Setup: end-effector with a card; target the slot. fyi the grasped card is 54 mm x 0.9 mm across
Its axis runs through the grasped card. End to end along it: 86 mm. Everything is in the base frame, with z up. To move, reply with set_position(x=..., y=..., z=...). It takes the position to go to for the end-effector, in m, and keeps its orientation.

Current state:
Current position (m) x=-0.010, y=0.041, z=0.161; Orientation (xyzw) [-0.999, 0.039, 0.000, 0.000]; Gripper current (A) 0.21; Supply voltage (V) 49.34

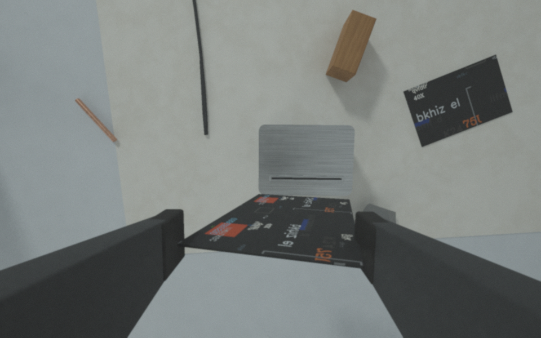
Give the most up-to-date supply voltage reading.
49.34 V
